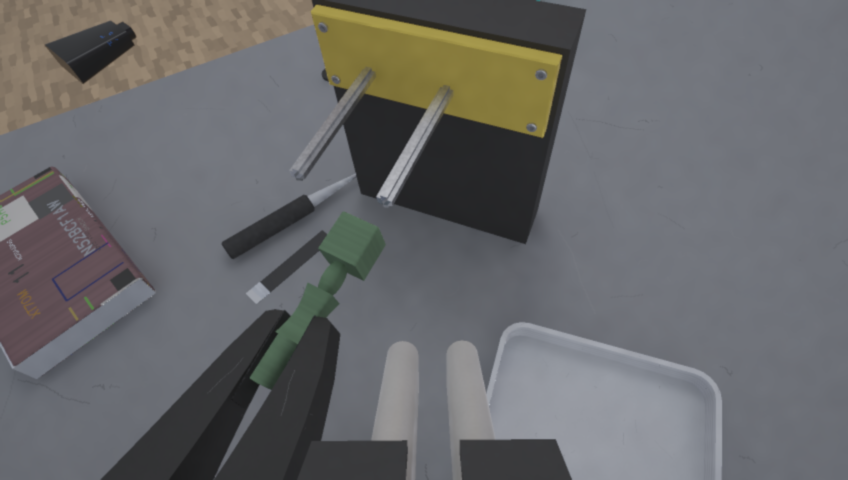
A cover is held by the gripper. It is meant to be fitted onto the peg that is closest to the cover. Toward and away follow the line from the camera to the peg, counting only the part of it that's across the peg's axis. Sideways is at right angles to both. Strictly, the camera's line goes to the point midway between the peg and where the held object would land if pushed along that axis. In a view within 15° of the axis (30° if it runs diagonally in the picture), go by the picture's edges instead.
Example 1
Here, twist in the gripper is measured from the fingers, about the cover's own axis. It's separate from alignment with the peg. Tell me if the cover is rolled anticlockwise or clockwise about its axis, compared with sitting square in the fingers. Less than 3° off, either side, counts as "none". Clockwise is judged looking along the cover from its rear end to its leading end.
clockwise
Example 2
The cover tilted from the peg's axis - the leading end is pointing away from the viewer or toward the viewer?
toward
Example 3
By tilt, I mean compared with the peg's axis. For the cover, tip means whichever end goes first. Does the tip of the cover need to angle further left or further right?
Further left
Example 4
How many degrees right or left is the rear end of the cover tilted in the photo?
2° left.
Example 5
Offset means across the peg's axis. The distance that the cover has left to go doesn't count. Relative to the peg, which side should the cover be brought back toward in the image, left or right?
Right
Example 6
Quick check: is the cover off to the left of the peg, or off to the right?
It's off to the left.
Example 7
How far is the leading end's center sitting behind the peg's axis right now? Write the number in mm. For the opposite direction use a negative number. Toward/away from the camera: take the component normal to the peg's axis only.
-0.5
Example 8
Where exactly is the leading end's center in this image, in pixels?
[364, 228]
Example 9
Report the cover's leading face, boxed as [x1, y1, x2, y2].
[341, 210, 386, 245]
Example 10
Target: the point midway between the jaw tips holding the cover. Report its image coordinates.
[304, 317]
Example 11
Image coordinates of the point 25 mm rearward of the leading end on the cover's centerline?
[326, 288]
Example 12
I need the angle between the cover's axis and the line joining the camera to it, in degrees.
73
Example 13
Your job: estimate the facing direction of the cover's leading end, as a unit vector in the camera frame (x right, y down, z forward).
[0.47, -0.82, 0.33]
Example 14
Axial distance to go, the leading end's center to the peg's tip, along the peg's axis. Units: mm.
12.4 mm
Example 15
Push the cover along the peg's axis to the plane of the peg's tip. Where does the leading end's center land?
[380, 201]
